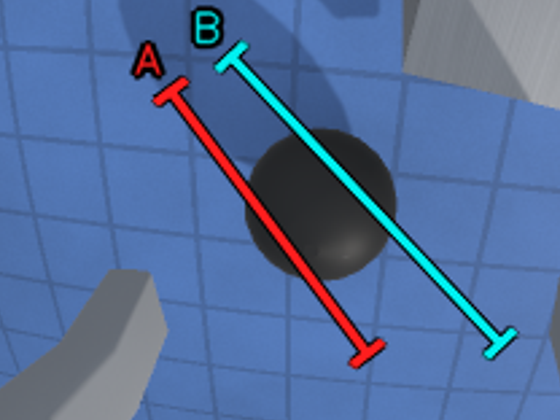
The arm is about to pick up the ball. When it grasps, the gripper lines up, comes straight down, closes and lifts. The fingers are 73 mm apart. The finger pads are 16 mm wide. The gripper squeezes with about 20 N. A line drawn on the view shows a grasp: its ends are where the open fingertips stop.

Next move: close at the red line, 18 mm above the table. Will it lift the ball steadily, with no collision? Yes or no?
Yes
